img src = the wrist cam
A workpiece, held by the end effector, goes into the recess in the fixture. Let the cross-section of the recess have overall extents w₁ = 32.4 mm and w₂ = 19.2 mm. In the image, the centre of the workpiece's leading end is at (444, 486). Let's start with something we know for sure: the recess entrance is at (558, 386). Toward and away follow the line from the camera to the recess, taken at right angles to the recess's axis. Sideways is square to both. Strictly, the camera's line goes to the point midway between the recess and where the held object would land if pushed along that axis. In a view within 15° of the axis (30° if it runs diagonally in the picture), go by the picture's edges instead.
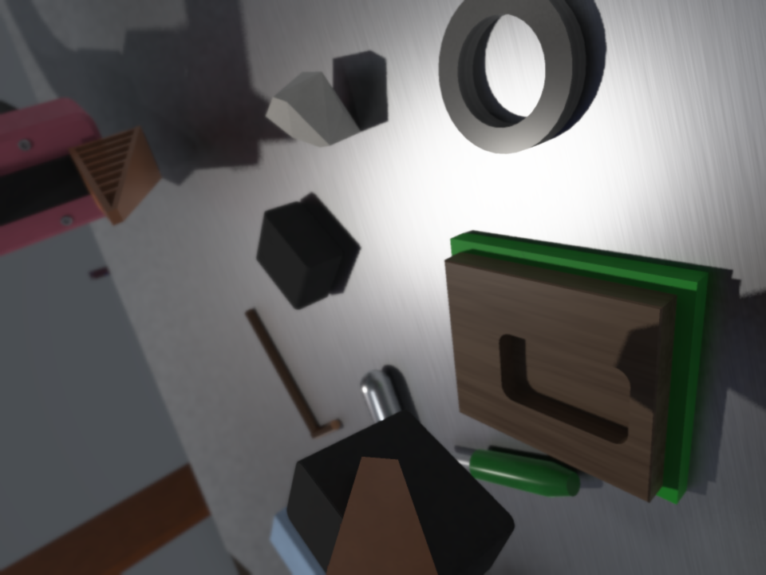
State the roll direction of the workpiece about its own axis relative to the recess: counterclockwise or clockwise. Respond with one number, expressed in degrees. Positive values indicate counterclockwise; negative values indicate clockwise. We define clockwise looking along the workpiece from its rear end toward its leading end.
-22

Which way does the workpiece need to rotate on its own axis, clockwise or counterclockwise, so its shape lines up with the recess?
Counterclockwise

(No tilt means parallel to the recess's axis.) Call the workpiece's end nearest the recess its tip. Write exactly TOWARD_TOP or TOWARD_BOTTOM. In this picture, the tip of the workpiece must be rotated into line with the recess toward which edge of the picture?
TOWARD_TOP

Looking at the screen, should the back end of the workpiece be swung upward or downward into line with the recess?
downward

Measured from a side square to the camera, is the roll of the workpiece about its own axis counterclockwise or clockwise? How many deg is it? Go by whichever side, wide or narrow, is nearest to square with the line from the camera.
Counterclockwise, 20 deg

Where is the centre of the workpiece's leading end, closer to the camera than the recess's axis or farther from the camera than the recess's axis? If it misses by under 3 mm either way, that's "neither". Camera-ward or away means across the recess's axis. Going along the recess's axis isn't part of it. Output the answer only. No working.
neither

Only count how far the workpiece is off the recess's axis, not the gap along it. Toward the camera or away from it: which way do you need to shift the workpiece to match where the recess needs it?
Toward

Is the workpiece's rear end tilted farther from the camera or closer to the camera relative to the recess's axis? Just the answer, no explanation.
Closer

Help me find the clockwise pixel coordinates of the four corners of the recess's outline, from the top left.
(498, 330), (630, 372), (627, 449), (502, 396)

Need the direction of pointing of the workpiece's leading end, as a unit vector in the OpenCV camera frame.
[0.75, -0.21, 0.63]

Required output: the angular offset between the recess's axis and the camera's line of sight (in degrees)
45 deg

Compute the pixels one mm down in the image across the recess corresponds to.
4.6

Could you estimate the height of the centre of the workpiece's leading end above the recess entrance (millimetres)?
38.6 mm

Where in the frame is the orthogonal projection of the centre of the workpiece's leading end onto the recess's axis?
(446, 481)

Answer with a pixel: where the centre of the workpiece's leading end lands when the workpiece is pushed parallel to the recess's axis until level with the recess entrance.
(555, 390)
